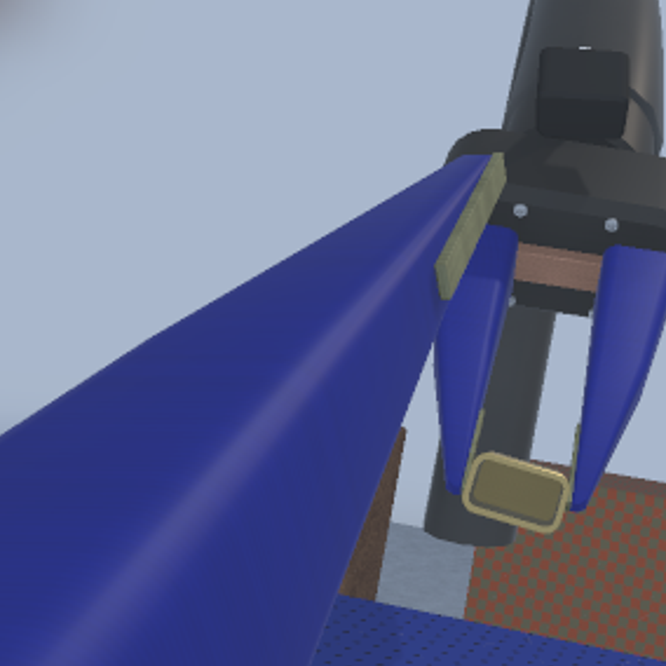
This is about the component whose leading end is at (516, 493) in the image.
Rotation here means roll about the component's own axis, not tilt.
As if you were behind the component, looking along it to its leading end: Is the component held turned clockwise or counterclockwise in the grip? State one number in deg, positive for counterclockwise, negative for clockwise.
8
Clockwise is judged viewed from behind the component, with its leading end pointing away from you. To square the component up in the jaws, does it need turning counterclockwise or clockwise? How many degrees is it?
8 degrees clockwise
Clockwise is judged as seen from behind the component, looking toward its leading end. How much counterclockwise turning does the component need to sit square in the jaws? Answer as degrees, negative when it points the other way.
-8
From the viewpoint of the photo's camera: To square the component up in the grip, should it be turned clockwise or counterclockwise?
counterclockwise
